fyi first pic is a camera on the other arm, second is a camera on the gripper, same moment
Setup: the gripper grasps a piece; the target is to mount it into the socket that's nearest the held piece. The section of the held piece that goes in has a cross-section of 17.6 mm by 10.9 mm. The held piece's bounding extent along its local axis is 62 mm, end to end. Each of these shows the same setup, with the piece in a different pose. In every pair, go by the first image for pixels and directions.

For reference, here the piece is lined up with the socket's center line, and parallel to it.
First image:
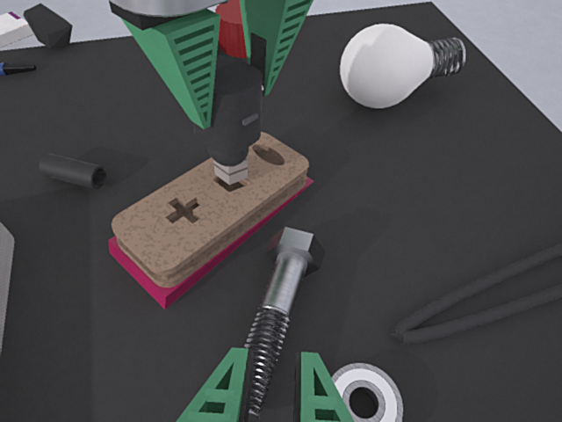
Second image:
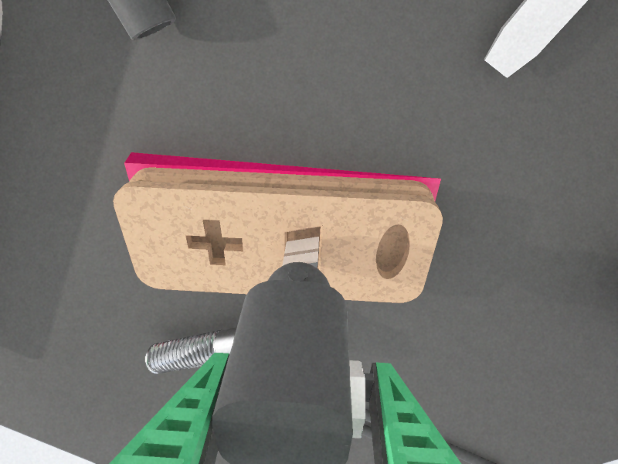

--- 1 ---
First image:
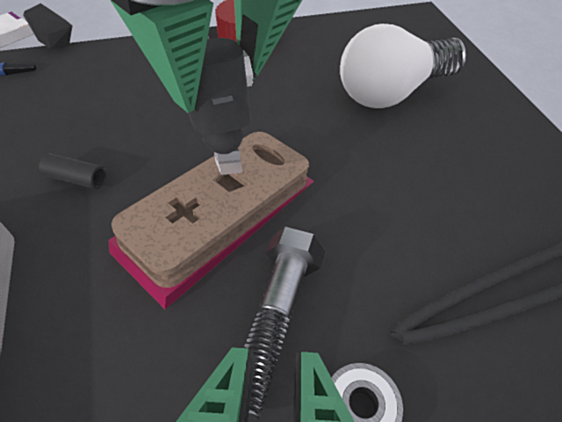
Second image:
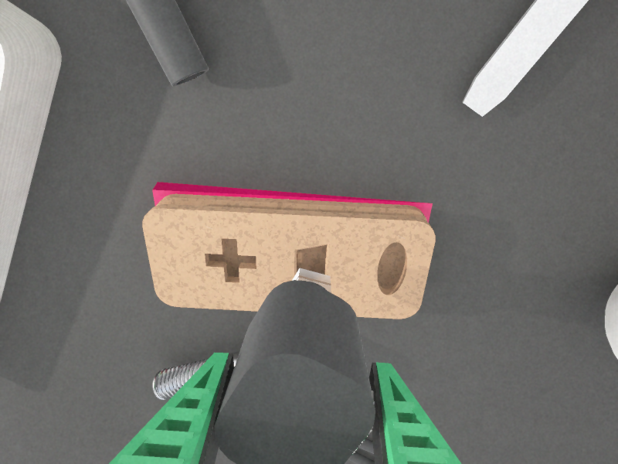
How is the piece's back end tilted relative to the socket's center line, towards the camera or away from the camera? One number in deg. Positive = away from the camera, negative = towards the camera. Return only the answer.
7.6
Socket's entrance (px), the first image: (229, 180)

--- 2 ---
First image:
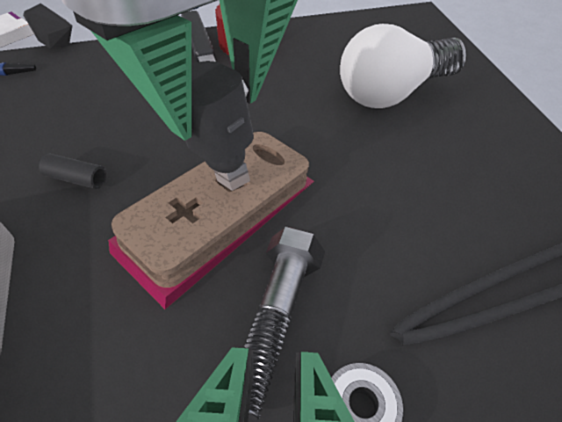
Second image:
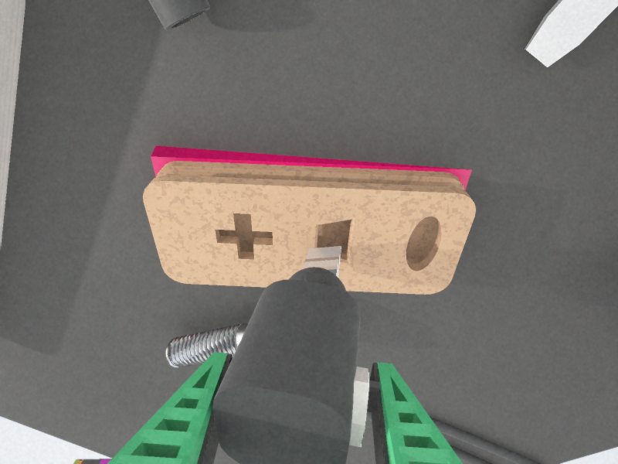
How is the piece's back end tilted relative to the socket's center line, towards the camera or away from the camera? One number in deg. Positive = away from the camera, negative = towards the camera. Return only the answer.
-2.0
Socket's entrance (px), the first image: (229, 180)

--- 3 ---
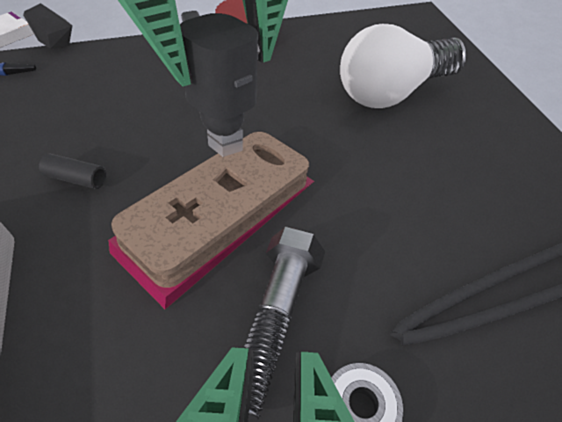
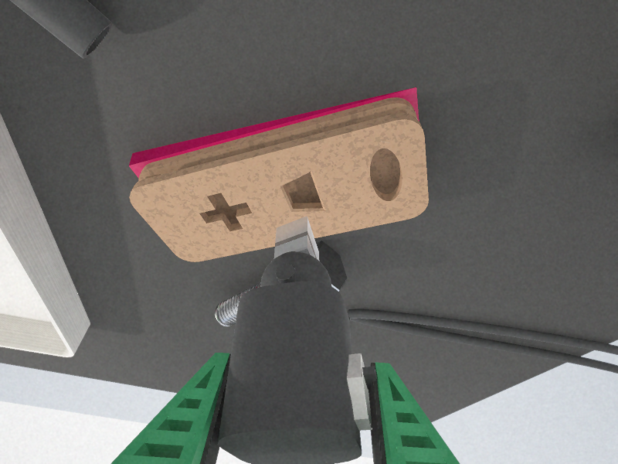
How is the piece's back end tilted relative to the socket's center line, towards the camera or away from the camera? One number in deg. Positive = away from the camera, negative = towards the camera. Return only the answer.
0.0
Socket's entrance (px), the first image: (229, 180)
